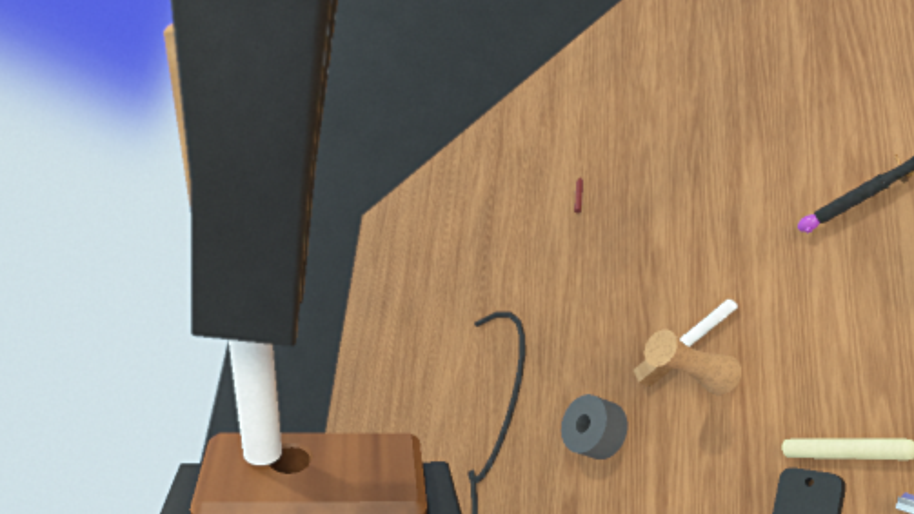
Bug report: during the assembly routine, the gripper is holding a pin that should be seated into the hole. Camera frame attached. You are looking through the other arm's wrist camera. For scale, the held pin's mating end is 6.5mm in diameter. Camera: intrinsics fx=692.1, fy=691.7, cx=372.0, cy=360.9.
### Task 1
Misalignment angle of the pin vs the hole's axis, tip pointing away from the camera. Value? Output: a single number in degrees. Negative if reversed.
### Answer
0

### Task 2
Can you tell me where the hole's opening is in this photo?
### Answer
[290, 457]

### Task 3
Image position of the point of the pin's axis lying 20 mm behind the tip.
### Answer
[252, 357]

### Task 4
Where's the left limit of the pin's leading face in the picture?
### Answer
[247, 456]

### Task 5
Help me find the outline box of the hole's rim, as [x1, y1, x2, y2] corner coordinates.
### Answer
[270, 444, 309, 471]

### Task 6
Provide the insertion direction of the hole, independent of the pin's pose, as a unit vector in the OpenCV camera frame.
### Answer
[-0.01, 0.83, 0.56]

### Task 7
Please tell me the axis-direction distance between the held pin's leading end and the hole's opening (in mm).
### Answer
0.9 mm

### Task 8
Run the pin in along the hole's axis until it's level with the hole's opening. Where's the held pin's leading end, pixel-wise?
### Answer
[263, 458]
